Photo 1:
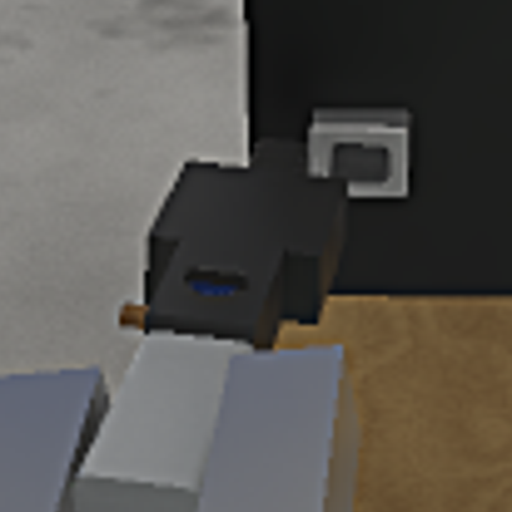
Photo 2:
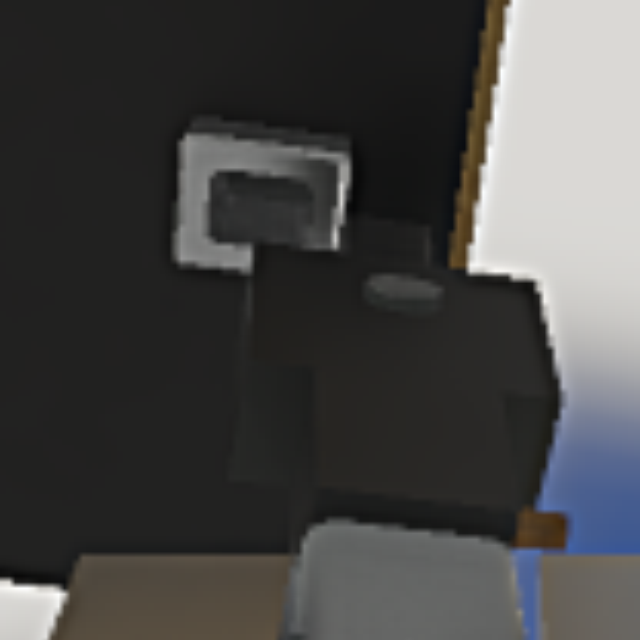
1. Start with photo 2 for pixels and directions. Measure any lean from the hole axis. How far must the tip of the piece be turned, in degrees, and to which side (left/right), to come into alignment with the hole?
6 degrees, right
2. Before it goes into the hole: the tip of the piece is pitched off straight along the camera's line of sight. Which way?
Toward the lens
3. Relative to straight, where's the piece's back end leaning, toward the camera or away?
It's leaning away from the camera.
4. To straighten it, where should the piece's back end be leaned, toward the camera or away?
It should be leaned toward the camera.
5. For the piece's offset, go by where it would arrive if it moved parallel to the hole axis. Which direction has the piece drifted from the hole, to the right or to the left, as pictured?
It has drifted to the right.
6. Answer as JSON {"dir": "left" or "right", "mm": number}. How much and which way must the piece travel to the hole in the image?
{"dir": "left", "mm": 8}
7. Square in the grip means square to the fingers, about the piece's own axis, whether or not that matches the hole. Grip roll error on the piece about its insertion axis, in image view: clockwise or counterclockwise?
clockwise
